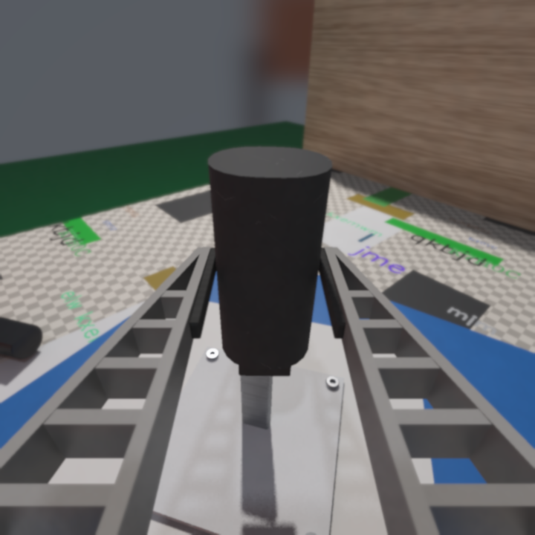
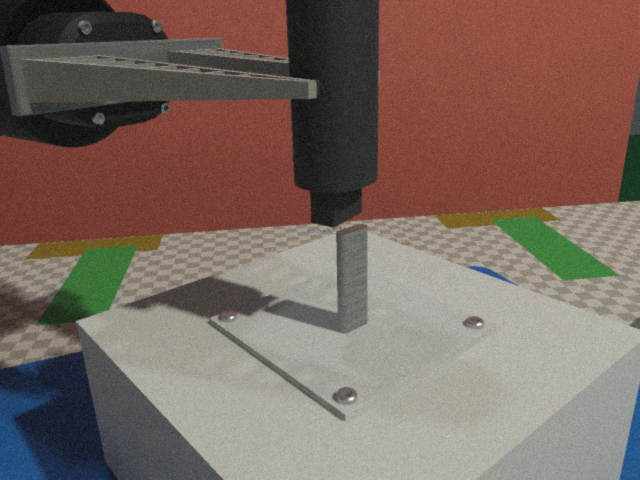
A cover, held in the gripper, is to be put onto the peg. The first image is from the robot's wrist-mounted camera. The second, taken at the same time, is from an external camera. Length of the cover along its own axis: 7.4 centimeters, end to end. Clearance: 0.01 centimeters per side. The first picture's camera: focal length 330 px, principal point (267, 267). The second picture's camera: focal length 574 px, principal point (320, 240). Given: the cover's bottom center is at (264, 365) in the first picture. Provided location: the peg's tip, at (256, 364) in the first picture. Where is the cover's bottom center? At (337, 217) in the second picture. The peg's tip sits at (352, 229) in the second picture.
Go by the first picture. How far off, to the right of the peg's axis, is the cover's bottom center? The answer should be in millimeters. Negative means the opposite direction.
+3.0
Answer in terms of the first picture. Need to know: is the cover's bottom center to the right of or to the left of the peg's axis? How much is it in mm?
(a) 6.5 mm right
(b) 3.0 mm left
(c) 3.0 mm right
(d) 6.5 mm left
c
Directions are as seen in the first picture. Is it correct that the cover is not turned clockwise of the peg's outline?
Yes
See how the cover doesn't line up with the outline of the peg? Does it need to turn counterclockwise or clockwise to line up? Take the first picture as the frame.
clockwise
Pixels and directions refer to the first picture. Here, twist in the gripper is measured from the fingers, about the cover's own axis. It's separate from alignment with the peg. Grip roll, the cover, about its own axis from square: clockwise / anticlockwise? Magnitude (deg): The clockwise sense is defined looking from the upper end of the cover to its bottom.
0.0°
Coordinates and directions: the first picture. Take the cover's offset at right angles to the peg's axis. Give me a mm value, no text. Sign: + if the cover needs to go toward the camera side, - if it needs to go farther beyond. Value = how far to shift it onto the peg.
-4.1
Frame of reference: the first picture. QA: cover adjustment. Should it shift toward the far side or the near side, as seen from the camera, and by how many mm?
Far side, 4.1 mm
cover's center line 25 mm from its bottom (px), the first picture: (266, 314)
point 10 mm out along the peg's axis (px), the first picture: (256, 346)
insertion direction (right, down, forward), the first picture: [-0.02, 0.83, 0.56]
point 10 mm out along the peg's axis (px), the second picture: (351, 201)
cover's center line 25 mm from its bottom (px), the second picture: (335, 145)
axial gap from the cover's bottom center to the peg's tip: 4.4 mm
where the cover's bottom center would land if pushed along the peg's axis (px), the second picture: (337, 229)
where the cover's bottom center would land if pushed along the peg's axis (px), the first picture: (264, 373)
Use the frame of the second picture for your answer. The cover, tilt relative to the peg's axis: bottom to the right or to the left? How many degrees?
0.0°
